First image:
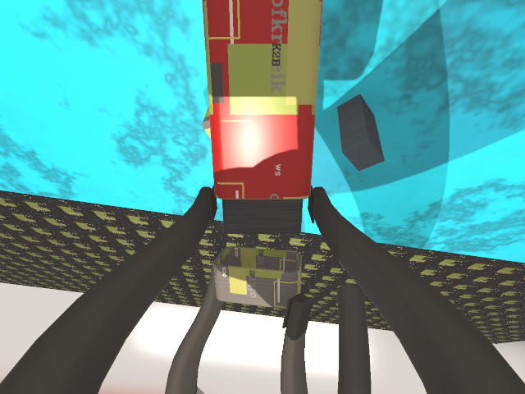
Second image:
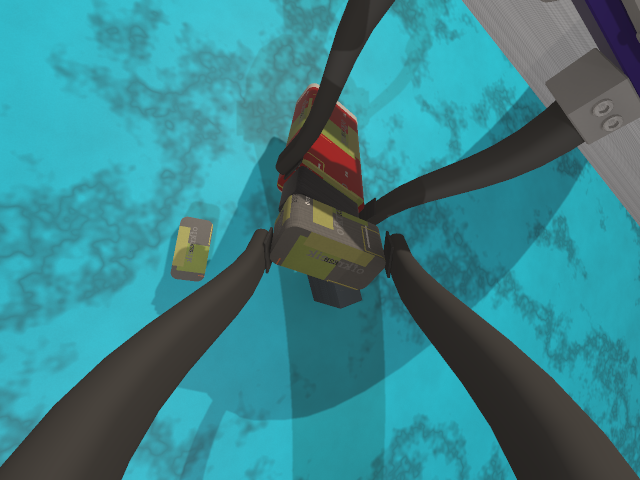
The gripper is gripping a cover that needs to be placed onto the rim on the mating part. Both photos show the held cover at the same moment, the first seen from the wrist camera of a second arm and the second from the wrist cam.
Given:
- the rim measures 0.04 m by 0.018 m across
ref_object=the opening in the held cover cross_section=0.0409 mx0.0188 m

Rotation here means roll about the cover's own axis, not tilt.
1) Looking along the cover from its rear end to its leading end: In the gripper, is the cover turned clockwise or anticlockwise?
clockwise
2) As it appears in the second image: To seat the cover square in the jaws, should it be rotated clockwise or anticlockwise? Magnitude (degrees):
anticlockwise, 27 degrees
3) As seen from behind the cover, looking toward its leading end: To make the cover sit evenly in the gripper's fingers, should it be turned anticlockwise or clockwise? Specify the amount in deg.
anticlockwise, 27 degrees
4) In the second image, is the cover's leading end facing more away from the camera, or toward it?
away
